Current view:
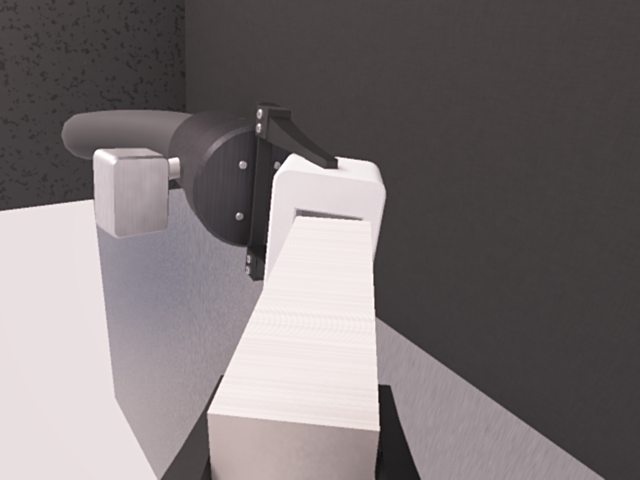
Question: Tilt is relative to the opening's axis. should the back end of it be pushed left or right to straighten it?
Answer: right
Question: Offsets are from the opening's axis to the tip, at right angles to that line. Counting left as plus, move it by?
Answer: 3.3 mm
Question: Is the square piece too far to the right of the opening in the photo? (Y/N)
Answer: Y
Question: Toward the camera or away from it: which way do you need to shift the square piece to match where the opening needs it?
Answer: Away
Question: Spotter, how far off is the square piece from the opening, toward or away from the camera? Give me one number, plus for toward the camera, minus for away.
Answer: +7.5 mm
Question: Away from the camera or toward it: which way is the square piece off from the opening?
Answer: toward
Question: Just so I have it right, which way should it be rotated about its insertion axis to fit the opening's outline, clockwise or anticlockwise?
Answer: Clockwise
